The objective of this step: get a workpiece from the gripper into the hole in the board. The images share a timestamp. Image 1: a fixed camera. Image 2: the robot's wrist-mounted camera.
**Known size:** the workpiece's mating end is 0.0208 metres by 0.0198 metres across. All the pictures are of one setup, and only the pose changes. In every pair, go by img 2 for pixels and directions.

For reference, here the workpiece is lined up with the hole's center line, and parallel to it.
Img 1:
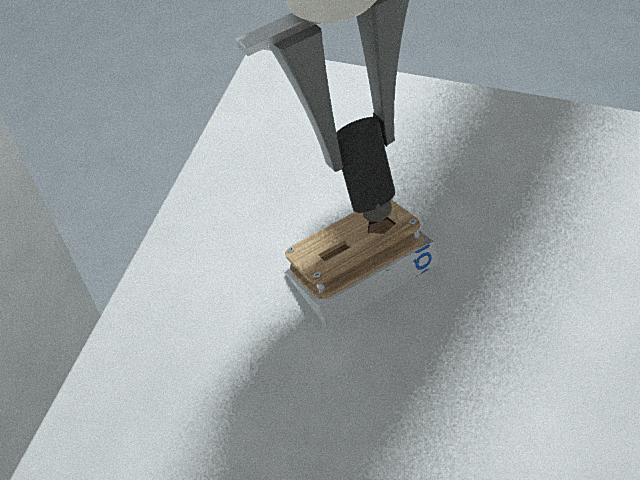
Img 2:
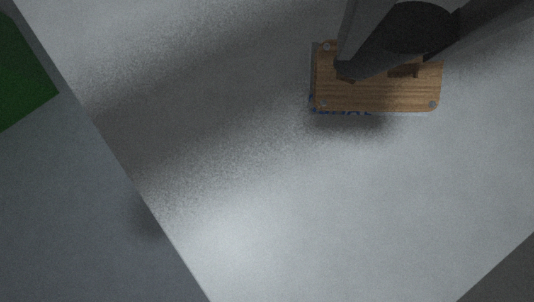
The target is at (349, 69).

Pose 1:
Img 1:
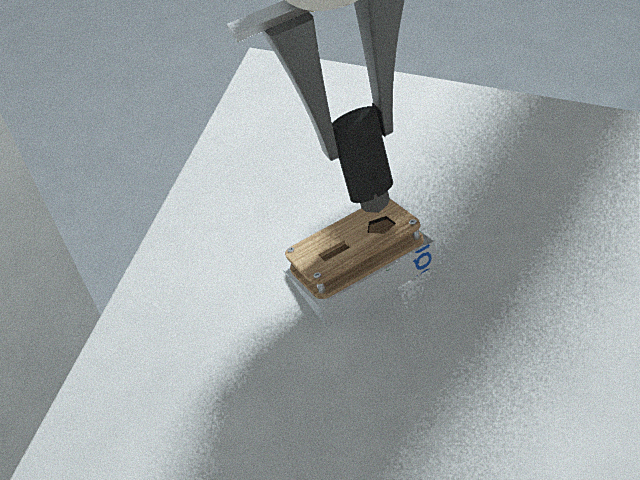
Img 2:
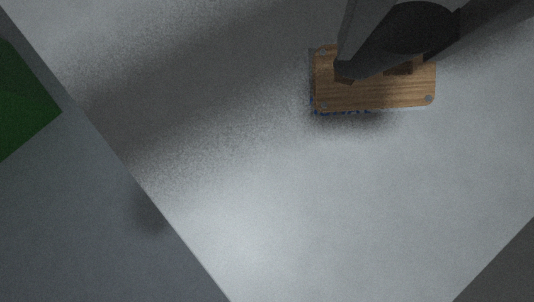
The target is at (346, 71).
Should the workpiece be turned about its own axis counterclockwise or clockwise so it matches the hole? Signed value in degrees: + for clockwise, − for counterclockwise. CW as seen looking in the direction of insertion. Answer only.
0
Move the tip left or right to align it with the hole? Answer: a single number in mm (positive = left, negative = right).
-0.1
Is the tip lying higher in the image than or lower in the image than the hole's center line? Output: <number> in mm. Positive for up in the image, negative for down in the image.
0.1
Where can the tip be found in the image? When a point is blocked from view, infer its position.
(353, 67)
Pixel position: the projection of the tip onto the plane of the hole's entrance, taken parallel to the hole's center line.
(346, 71)

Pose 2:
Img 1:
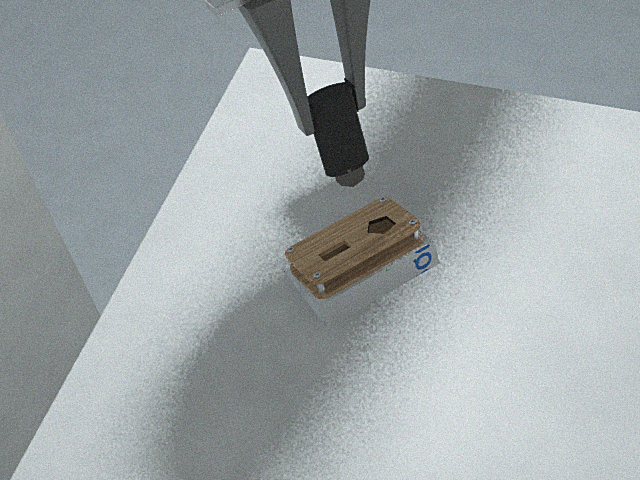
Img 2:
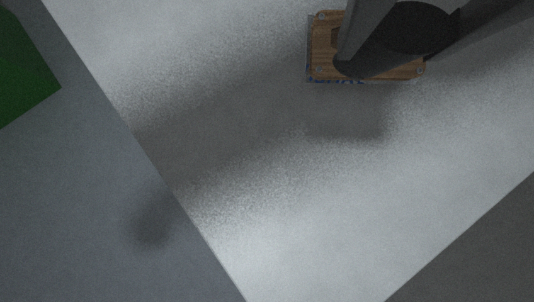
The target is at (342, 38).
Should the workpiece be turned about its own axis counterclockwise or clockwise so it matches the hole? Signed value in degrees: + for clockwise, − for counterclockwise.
-6
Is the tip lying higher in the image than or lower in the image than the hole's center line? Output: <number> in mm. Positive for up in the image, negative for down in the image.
-27.1
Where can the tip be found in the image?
(352, 66)
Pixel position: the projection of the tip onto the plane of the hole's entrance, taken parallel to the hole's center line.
(341, 73)

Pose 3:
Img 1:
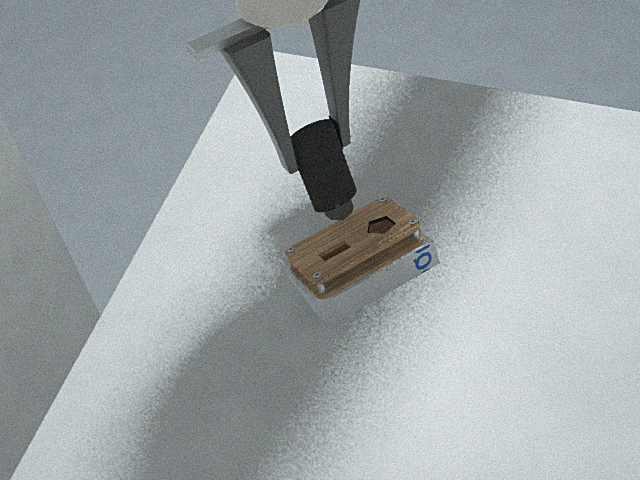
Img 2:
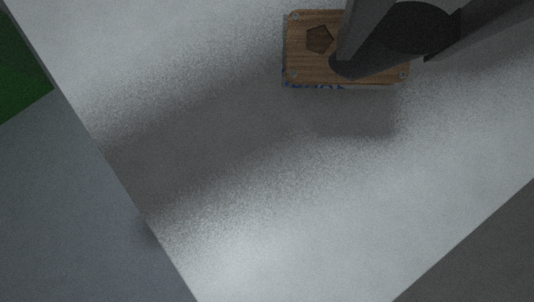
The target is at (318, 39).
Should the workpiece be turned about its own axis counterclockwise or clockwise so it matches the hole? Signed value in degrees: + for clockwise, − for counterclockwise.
-4
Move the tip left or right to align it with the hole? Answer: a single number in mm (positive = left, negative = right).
17.9
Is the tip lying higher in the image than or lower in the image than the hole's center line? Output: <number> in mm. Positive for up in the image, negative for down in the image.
-21.0
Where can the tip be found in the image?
(346, 66)
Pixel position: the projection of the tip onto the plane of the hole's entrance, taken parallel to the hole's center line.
(342, 69)

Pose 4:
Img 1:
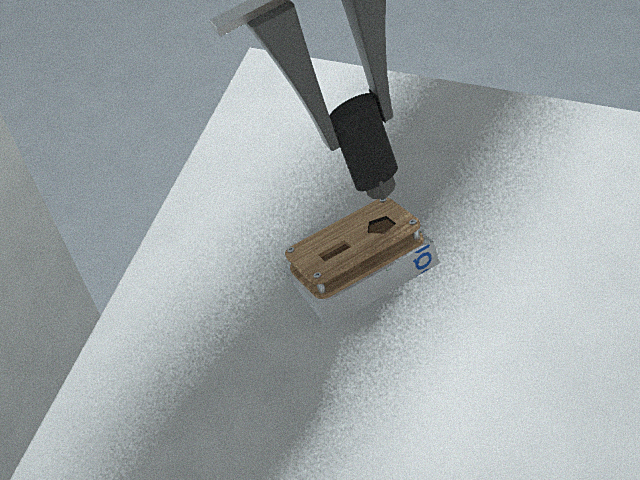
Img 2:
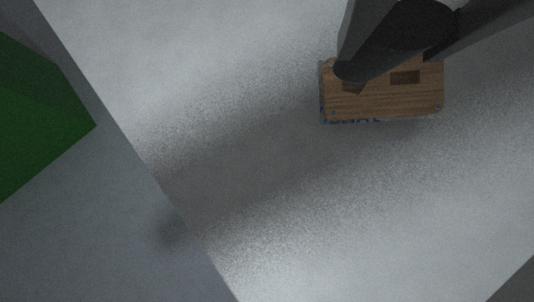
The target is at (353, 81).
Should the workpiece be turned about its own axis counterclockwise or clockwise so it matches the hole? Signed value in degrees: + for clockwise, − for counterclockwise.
1
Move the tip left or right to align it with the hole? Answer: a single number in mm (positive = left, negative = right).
-6.8
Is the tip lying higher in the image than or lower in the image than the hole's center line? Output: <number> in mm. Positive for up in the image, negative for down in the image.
1.1
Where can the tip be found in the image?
(352, 72)
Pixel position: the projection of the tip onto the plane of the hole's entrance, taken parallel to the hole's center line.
(344, 80)
